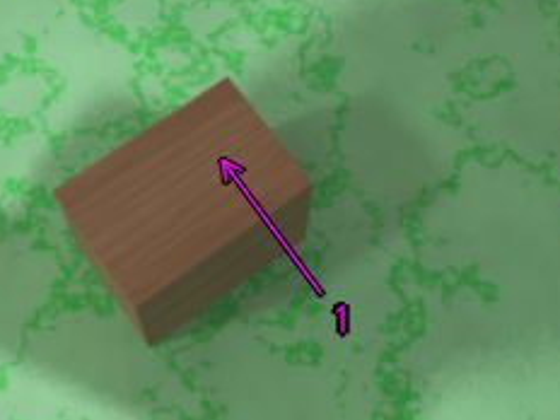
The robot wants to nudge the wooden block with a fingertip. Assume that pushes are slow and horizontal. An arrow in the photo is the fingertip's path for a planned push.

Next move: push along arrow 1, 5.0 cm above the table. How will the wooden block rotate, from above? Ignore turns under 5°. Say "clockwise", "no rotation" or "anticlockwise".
anticlockwise

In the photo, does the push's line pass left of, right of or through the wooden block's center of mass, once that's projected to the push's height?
Right of it

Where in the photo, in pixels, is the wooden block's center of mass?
(187, 216)

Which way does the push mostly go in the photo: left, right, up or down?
up

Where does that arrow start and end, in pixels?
From (321, 293) to (222, 160)
